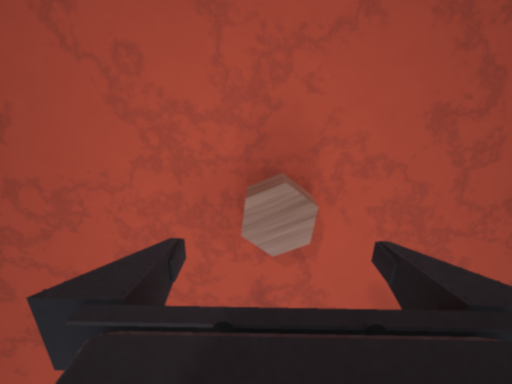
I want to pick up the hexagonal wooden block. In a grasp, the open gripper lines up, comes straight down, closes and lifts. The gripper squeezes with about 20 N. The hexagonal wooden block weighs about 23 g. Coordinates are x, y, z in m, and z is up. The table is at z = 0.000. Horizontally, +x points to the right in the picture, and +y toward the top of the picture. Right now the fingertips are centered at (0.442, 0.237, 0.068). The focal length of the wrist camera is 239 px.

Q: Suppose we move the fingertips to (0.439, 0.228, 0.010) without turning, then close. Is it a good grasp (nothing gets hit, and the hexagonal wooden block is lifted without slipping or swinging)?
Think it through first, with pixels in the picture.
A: Open fingertips: (207, 212) and (328, 214)
Their height above the table: 0.010 m
Way in: clear.
The fingers overlap it by 0.012 m from their tips.
Width at the pads: 0.045 m
Once gripped, the pads press on it about 5° from head-on.
Weight: about 23 g
Center of mass: (277, 214), 0.000 m horizontally from the middle of where it's gripped
The pads can hold that.
Answer: Yes

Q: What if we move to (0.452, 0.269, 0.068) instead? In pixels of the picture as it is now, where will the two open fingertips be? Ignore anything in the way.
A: (204, 177) and (413, 180)
